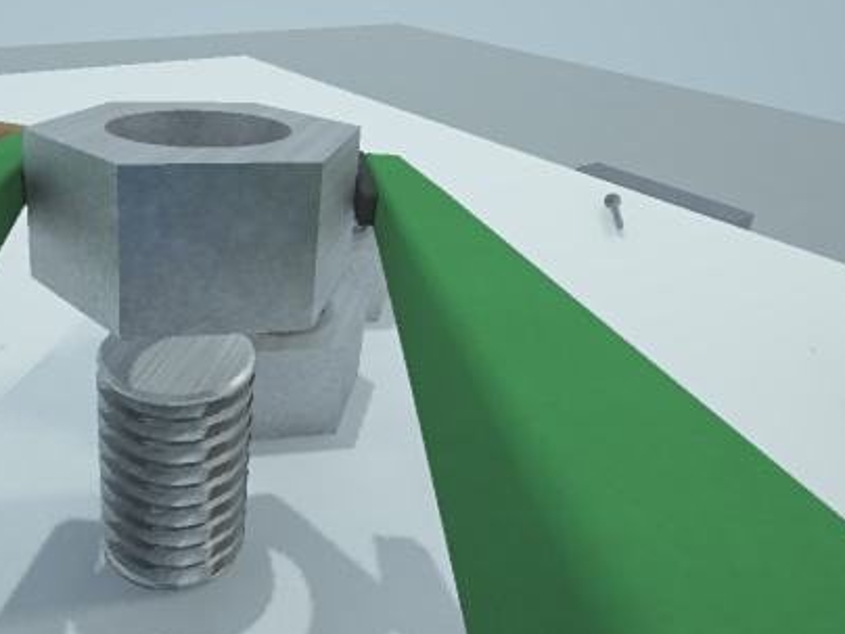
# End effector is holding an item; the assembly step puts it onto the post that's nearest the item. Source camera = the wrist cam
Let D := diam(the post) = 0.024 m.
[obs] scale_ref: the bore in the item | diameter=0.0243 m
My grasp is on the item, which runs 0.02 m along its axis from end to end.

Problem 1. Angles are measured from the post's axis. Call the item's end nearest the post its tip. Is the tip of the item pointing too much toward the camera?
Yes
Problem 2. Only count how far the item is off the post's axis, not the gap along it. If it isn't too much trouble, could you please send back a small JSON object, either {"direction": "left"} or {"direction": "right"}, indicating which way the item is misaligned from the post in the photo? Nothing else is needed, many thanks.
{"direction": "right"}
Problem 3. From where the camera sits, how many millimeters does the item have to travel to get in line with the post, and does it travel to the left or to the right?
2.5 mm, to the left
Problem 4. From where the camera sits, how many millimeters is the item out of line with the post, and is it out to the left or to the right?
2.5 mm, to the right
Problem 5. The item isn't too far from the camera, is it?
No, it isn't.
